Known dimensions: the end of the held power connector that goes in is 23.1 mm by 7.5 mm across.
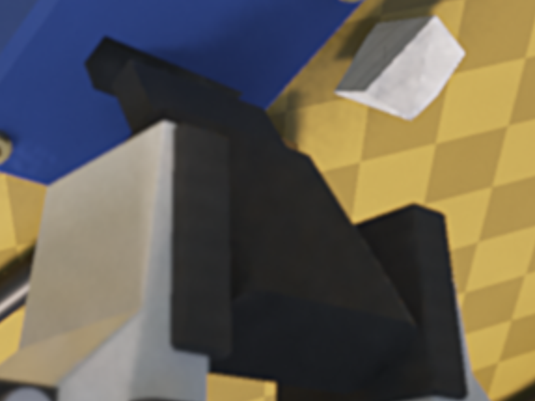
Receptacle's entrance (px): (160, 86)
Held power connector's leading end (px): (184, 104)
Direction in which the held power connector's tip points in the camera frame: [-0.32, -0.60, 0.73]
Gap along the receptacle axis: 2.1 mm
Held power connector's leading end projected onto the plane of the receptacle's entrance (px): (180, 94)
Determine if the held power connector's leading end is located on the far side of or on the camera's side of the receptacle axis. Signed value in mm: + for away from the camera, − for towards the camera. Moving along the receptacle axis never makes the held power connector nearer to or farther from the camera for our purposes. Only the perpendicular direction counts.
2.7
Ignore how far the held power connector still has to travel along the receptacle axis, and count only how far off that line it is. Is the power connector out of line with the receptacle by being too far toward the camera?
No
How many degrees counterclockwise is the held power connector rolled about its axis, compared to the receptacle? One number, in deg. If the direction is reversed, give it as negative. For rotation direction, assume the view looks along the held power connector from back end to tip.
1.5
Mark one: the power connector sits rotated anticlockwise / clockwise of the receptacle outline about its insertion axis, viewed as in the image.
anticlockwise
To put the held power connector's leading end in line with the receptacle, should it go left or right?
Left
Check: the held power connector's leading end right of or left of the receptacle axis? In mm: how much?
Right, 2.2 mm
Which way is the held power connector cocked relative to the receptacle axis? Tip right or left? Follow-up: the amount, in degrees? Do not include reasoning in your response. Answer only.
Left, 3.7°
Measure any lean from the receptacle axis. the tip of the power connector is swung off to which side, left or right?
left
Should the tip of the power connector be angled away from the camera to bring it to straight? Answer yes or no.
no
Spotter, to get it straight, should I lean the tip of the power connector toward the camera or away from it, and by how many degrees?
Toward the camera, 2.1°
